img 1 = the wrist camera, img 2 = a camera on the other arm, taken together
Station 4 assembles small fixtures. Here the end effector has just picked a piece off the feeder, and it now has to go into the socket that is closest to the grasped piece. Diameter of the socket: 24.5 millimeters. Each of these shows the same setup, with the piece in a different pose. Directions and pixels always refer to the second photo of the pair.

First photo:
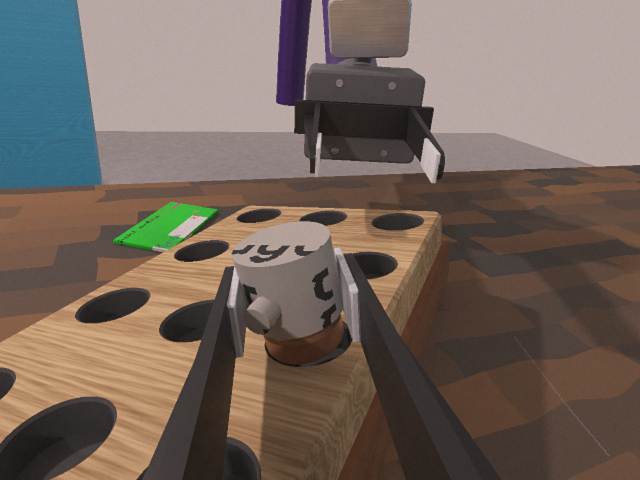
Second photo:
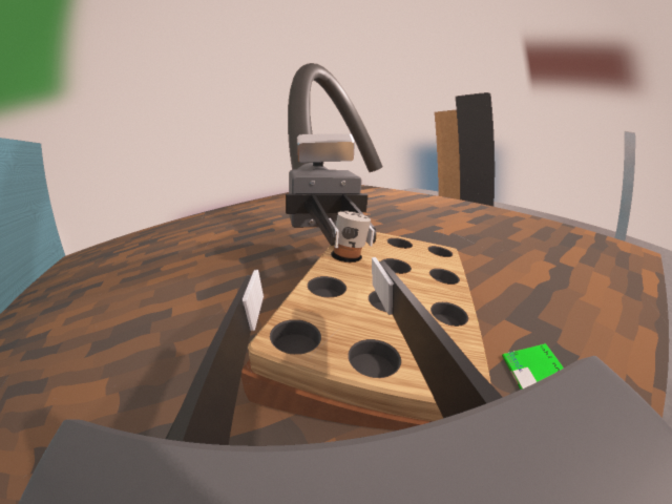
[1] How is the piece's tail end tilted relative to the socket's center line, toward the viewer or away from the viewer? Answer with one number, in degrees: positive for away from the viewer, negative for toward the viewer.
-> 4
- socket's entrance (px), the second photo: (346, 255)
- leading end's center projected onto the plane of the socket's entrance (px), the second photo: (346, 254)

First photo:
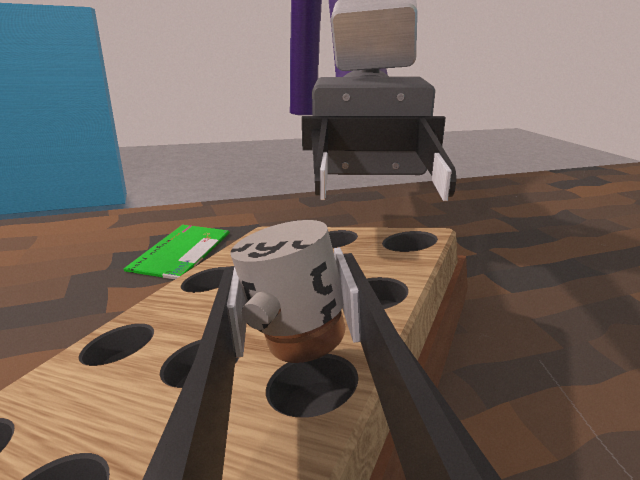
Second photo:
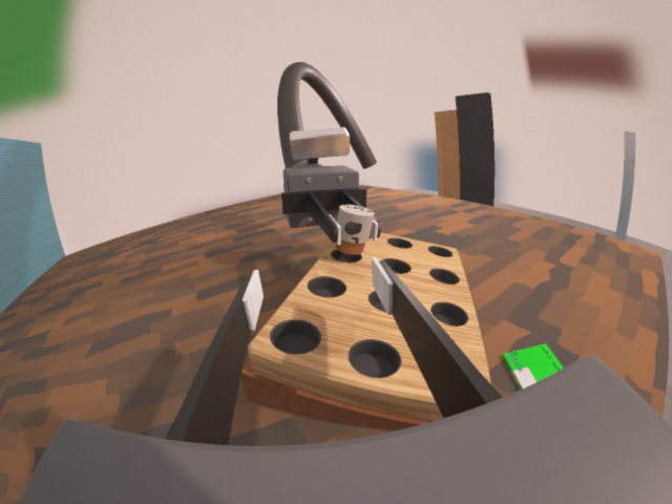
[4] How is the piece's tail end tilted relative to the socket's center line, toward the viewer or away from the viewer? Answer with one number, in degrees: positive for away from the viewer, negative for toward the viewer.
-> 1
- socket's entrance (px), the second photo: (346, 255)
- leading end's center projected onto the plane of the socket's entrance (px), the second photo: (347, 259)

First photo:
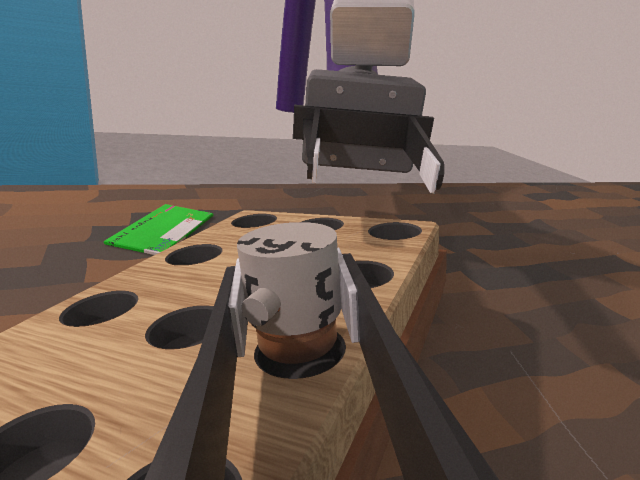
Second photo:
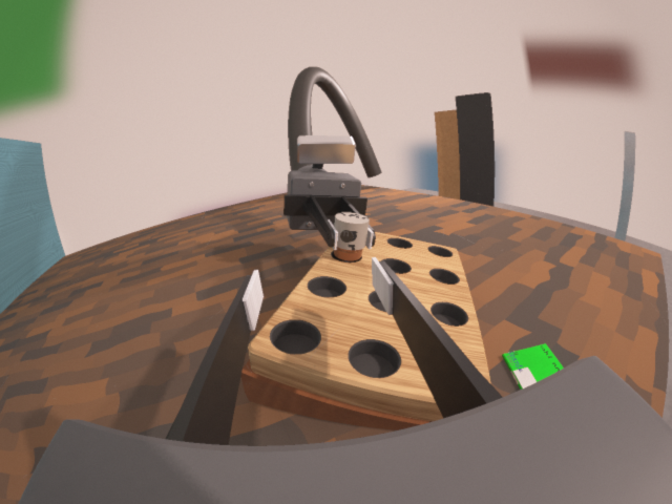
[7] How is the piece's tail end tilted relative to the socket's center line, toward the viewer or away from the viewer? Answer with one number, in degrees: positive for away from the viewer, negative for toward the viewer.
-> 0
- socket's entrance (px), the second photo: (346, 255)
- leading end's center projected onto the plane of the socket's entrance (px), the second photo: (347, 256)

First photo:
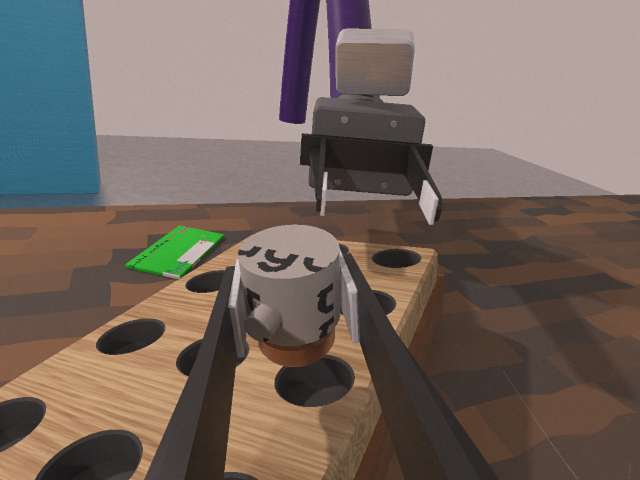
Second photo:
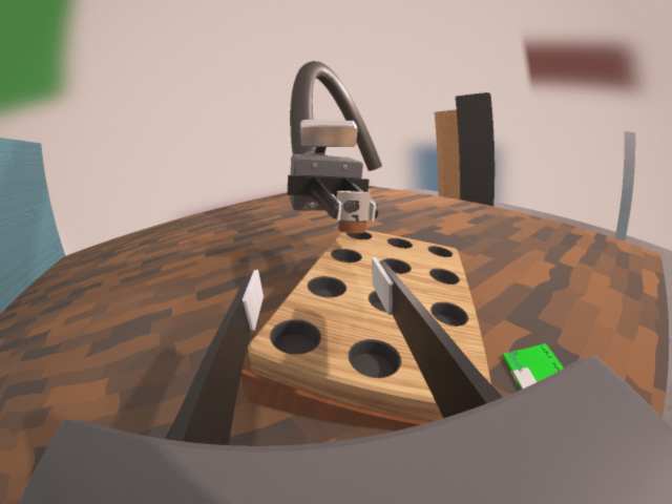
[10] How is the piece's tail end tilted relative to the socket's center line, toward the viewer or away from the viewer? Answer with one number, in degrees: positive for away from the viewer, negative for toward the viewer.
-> 10
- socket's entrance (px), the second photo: (346, 255)
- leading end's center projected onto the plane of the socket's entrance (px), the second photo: (349, 252)

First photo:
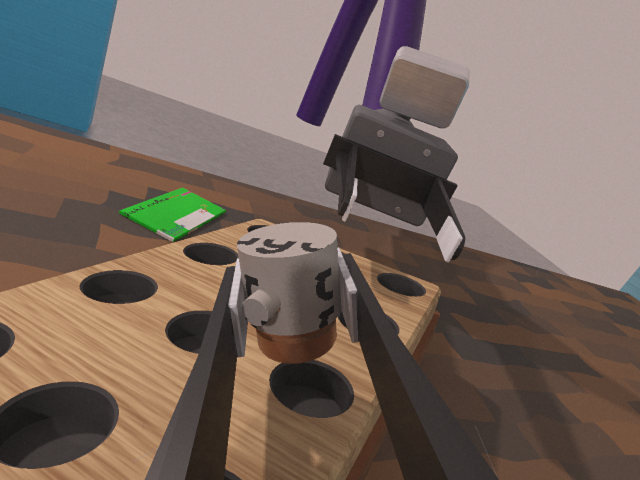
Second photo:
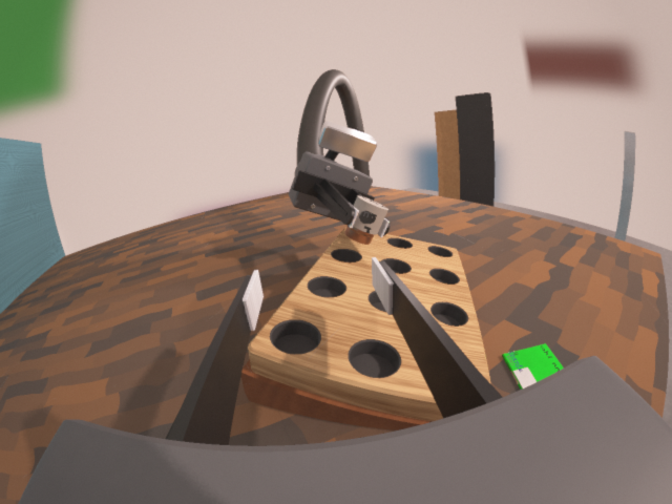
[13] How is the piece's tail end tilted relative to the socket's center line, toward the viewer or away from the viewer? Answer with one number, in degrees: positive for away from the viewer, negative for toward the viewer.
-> 6
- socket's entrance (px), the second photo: (346, 255)
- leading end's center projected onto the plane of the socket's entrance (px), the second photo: (355, 255)
